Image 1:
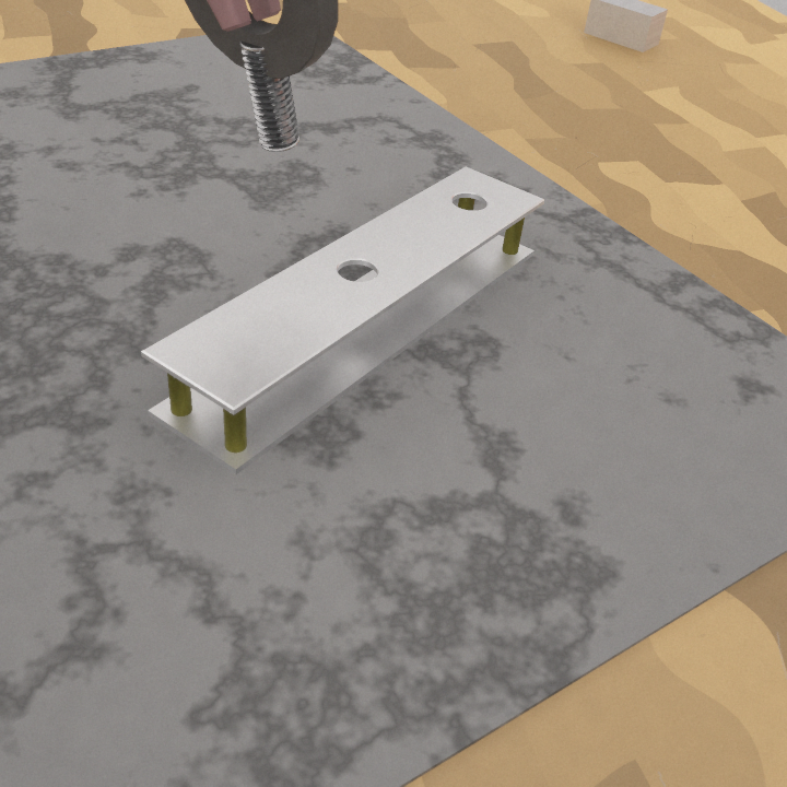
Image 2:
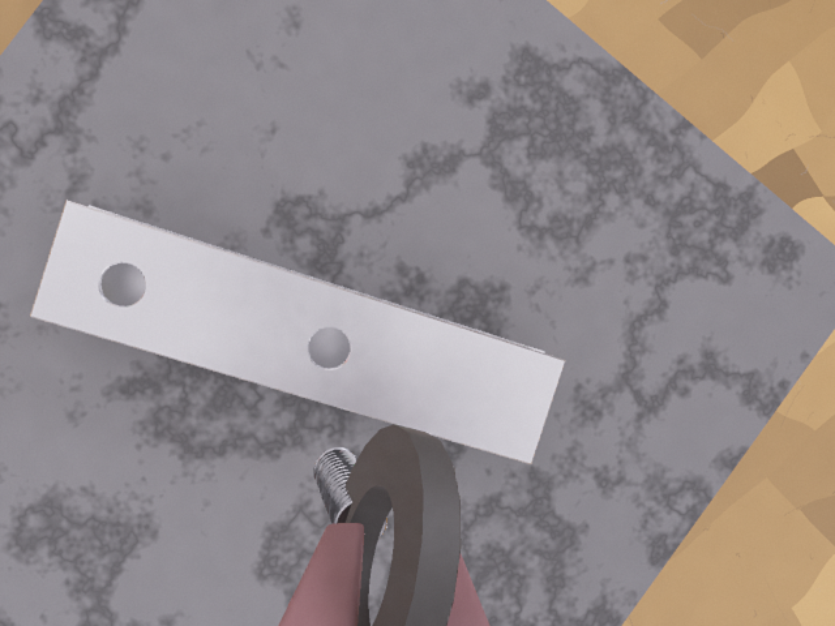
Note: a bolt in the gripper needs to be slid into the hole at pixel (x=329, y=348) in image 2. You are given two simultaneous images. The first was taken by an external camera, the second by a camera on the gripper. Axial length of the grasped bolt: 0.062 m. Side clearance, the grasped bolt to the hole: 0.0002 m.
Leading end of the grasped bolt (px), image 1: [280, 141]
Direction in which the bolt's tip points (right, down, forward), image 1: [0.07, 0.69, 0.72]
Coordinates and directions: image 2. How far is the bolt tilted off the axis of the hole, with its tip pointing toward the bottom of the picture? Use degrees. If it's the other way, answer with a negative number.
-7
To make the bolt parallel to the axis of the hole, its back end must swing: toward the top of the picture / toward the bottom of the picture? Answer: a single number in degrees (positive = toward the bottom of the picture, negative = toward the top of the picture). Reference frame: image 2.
-7
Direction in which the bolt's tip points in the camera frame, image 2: [-0.27, -0.18, 0.94]
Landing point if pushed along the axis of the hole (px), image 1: [279, 250]
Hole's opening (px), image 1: [357, 269]
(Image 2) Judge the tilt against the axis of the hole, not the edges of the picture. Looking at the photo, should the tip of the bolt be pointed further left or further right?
It should be pointed further right.
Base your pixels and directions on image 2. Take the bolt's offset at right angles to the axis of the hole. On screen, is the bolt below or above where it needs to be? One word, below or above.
below
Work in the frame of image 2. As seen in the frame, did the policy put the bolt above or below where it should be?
Below
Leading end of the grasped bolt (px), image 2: [336, 468]
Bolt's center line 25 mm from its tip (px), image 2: [360, 522]
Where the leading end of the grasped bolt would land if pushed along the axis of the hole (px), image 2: [332, 434]
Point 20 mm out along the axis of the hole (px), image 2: [331, 359]
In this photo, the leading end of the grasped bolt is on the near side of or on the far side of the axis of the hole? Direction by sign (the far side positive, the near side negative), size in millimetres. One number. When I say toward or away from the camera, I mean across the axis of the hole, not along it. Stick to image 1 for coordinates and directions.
8
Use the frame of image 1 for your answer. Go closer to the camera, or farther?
Closer.
